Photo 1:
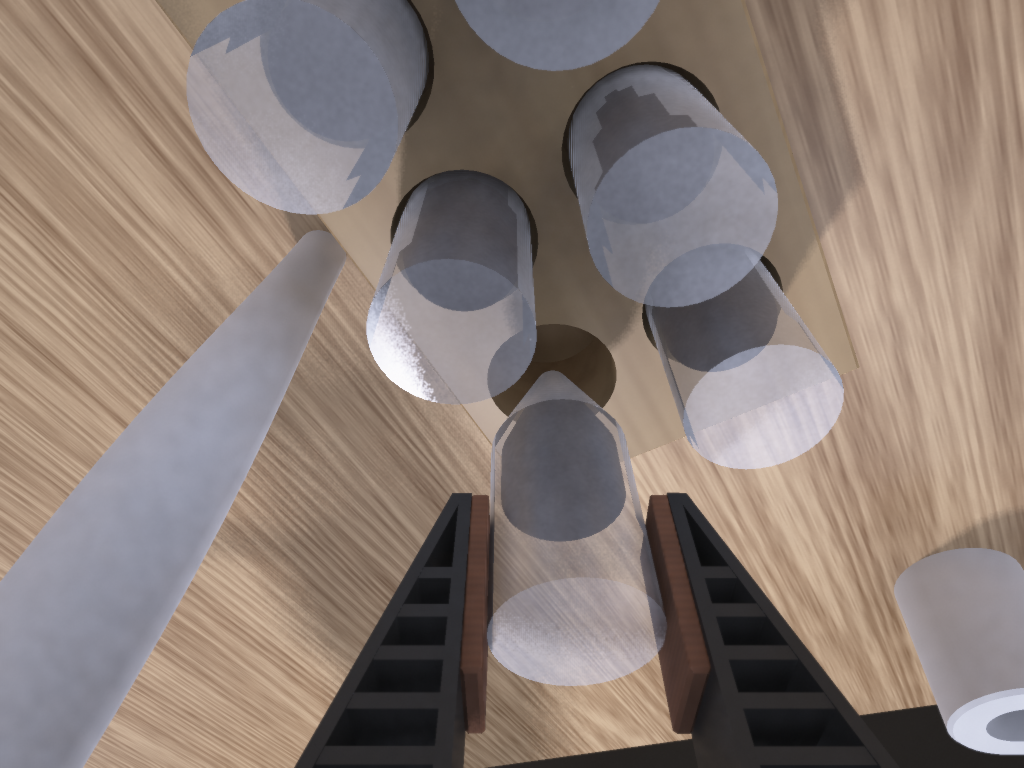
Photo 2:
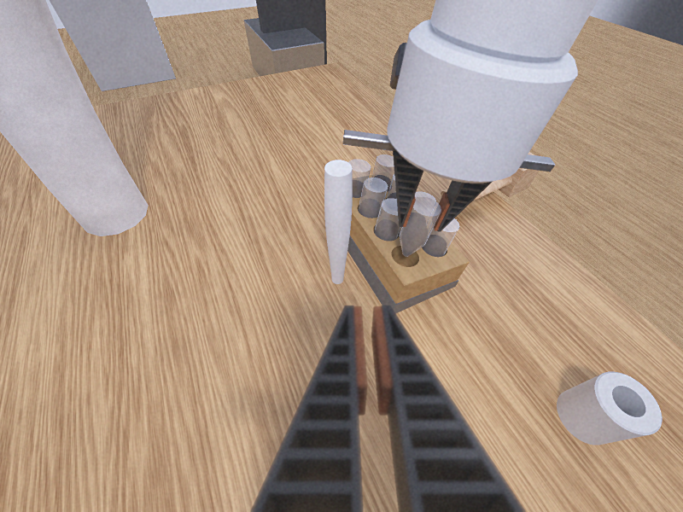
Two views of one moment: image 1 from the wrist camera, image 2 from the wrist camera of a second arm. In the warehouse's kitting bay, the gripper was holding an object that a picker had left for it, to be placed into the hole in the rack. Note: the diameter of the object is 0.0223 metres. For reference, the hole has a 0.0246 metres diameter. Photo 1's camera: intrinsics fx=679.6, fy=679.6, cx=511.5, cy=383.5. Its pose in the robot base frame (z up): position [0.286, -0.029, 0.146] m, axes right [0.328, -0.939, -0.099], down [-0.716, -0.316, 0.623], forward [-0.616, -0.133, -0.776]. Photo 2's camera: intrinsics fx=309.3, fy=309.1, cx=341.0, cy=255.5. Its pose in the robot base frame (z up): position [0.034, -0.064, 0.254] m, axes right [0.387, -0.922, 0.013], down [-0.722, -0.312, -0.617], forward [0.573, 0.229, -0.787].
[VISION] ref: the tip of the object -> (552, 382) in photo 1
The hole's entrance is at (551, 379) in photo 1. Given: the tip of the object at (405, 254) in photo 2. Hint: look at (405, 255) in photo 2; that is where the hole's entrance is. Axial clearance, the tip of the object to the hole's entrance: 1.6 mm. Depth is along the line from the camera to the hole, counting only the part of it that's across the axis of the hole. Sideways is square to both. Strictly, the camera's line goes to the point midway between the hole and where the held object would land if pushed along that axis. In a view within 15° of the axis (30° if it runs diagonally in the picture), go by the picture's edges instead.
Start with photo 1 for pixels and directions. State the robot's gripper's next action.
It's lined up and straight, so push it straight in.
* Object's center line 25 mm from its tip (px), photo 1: (561, 474)
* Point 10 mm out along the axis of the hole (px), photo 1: (554, 412)
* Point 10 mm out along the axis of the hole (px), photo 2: (408, 248)
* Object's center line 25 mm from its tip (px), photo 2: (414, 234)
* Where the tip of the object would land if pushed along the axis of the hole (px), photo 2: (405, 255)
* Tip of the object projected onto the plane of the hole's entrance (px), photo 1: (551, 377)
